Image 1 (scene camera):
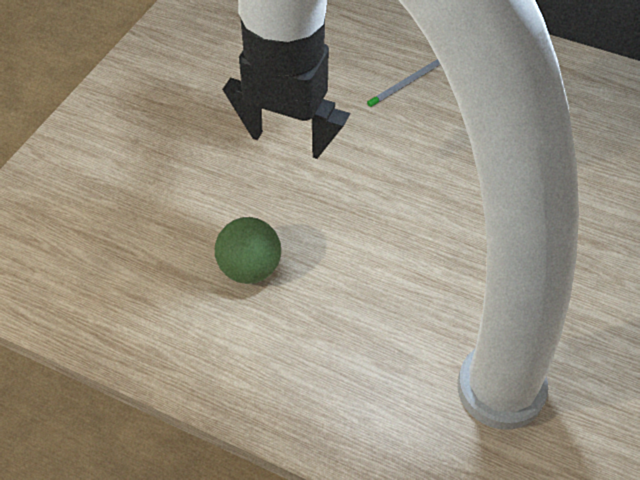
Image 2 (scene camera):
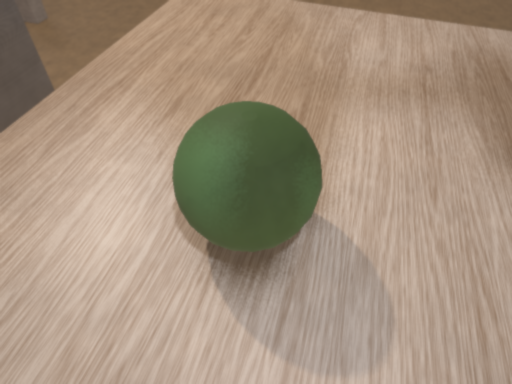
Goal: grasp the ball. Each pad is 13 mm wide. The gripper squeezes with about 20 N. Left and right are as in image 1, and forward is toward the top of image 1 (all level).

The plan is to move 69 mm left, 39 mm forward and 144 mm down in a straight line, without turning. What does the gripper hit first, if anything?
Nothing
